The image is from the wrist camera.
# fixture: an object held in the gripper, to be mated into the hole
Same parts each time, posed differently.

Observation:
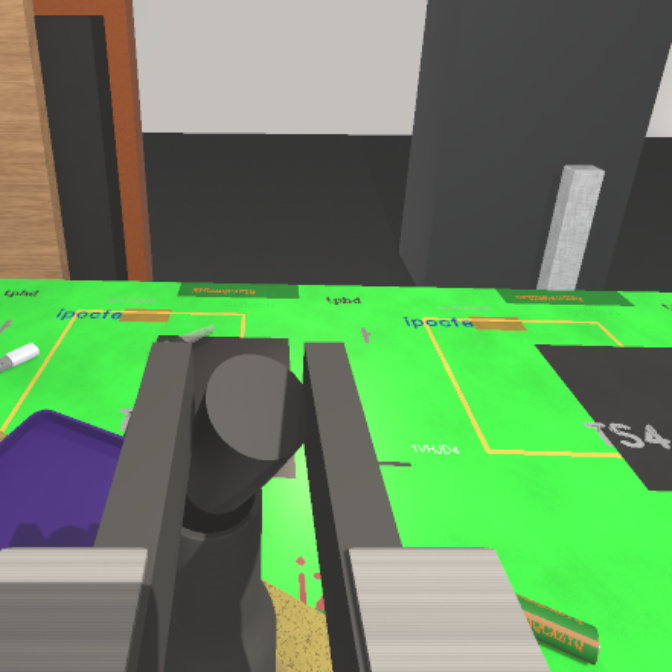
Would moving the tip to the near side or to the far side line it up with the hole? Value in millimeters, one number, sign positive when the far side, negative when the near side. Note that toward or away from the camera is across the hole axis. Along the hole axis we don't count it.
-1.3
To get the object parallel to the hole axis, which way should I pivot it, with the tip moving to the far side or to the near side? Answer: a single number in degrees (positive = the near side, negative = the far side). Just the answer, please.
21.3
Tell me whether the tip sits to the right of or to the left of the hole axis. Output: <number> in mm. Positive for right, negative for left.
1.4
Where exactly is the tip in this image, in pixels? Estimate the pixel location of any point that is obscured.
(216, 473)
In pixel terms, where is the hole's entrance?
(210, 491)

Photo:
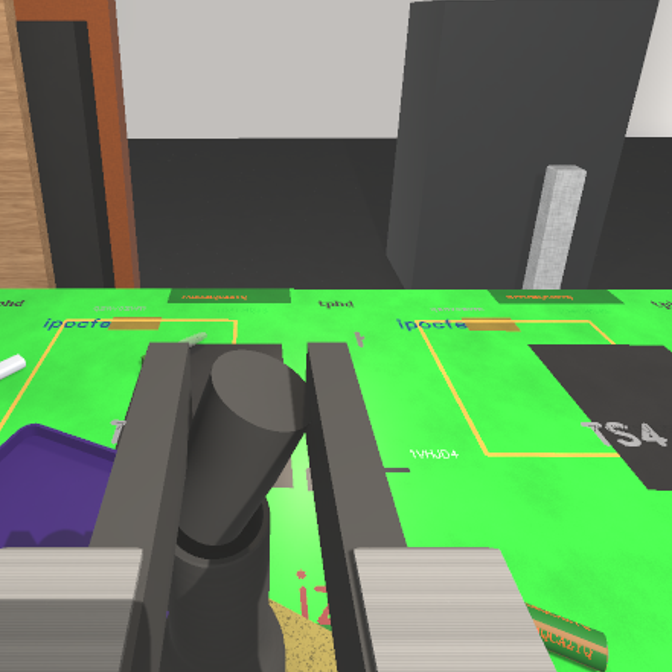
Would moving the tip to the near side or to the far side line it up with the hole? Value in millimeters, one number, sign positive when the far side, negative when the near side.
0.9
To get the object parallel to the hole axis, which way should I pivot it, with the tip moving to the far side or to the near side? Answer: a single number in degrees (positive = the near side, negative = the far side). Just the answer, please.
2.7
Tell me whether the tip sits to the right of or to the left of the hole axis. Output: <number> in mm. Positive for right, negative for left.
-1.6
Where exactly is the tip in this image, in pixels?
(207, 506)
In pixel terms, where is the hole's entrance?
(215, 512)

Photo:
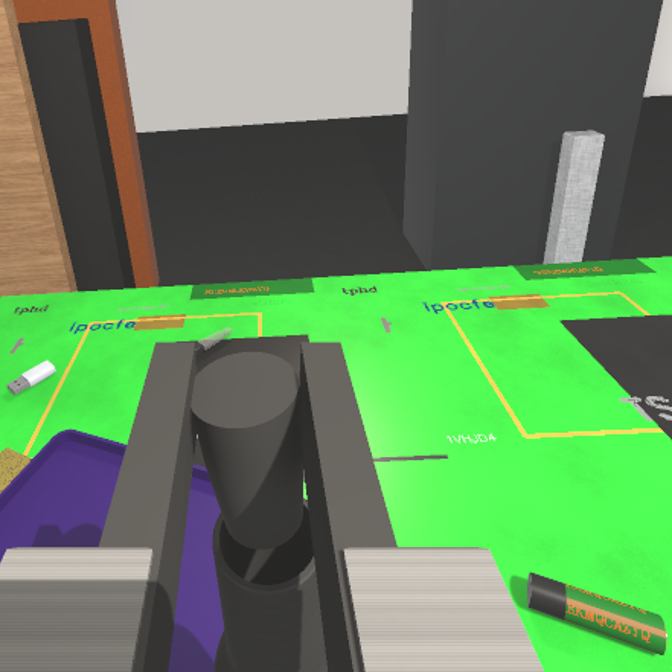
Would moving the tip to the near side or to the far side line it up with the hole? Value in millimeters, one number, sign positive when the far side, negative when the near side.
-3.0
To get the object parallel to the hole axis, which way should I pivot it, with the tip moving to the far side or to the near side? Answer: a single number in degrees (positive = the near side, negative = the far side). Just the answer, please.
-1.0
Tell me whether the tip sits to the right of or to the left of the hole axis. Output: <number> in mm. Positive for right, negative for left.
-0.5
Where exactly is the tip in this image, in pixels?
(263, 511)
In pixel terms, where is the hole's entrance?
(268, 533)

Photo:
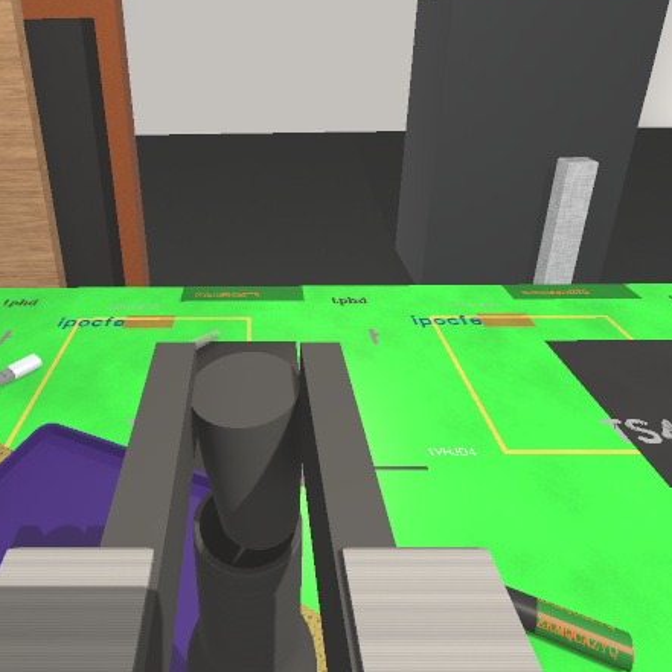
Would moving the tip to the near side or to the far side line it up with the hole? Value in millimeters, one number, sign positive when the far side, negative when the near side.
-0.1
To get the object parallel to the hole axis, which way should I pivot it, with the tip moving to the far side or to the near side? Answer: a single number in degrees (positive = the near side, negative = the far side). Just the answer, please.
0.1
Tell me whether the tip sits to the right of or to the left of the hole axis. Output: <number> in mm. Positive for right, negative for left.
2.8
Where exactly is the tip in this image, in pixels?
(259, 511)
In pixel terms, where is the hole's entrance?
(247, 520)

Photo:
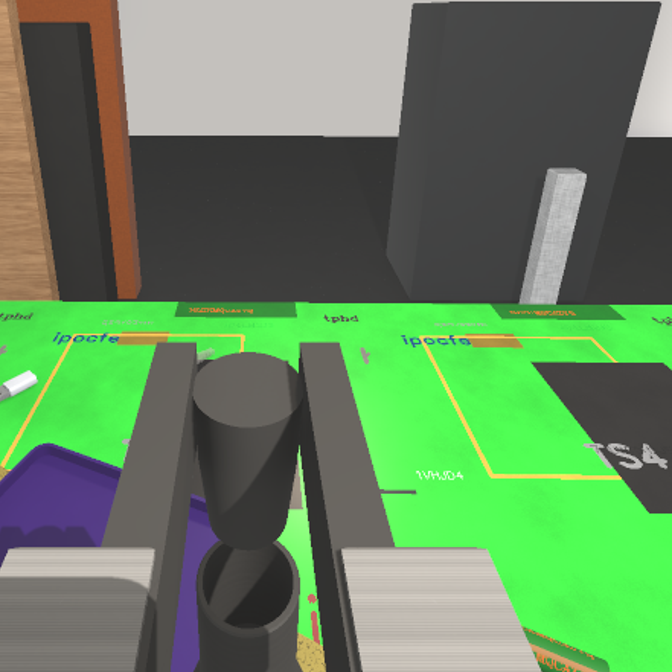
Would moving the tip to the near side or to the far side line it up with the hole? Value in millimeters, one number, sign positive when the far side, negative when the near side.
0.0
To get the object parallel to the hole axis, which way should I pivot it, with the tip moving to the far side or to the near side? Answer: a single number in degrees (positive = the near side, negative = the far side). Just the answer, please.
0.0
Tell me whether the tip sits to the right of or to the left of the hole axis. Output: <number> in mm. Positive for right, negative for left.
0.0
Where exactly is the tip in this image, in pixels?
(248, 512)
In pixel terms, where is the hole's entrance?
(248, 578)

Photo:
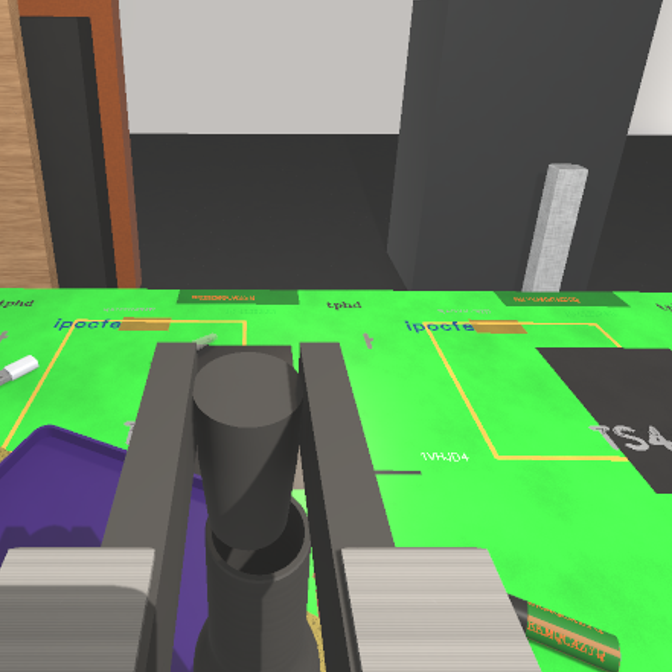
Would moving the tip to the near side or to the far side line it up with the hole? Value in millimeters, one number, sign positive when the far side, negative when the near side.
2.2
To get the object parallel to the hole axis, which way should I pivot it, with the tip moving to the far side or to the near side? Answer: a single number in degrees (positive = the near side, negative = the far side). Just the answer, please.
0.0
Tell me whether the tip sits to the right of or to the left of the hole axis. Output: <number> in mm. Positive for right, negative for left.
-2.3
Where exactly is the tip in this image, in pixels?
(248, 512)
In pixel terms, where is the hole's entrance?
(258, 527)

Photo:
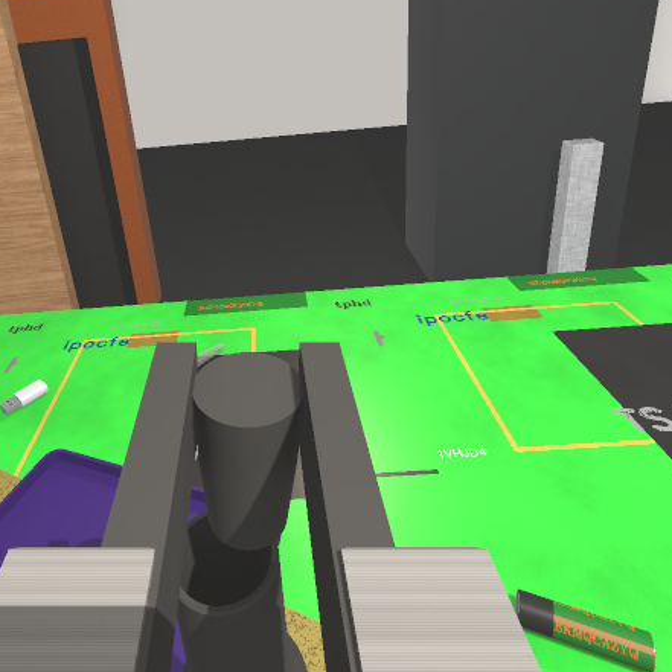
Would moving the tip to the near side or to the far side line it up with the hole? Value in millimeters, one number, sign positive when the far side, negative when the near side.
-2.8
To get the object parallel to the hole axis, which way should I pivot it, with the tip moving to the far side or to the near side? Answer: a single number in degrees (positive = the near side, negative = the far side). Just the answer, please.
1.2
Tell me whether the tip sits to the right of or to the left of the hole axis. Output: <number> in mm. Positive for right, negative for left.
6.7
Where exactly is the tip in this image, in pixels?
(248, 512)
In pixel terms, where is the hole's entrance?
(223, 554)

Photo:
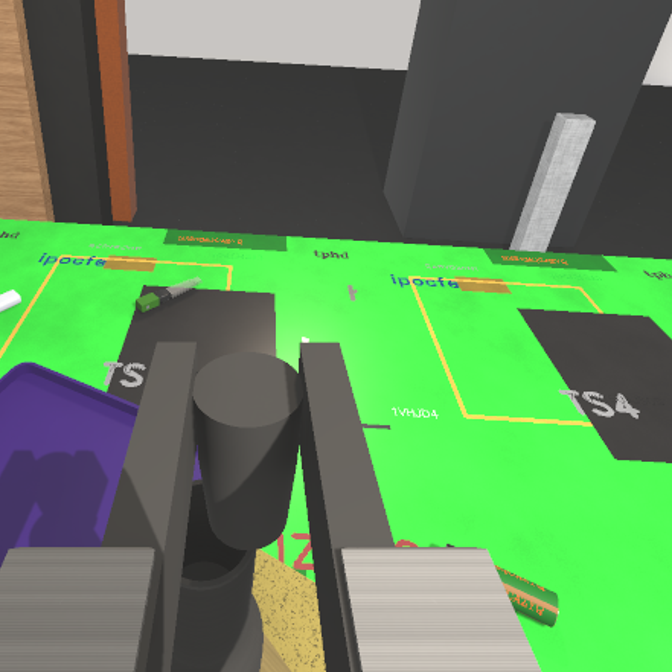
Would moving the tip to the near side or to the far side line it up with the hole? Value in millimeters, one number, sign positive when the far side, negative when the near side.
-0.5
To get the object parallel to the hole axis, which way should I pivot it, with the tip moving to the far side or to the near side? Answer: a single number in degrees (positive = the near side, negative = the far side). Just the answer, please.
-7.8
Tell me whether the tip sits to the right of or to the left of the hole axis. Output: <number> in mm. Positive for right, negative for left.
9.6
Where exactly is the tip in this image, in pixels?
(248, 512)
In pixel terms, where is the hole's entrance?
(203, 528)
